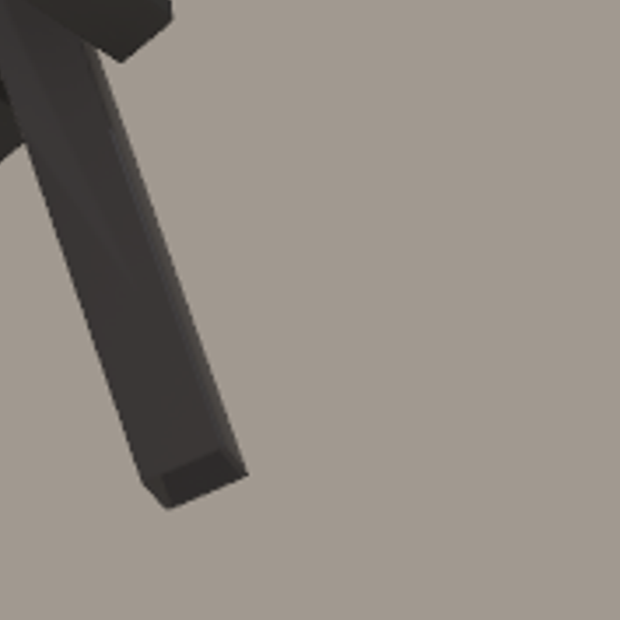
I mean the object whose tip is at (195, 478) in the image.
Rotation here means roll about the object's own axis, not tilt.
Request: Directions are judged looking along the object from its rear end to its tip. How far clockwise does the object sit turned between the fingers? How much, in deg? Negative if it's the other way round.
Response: -24
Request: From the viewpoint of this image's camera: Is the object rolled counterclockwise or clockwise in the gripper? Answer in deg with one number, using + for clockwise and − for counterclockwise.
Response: +24
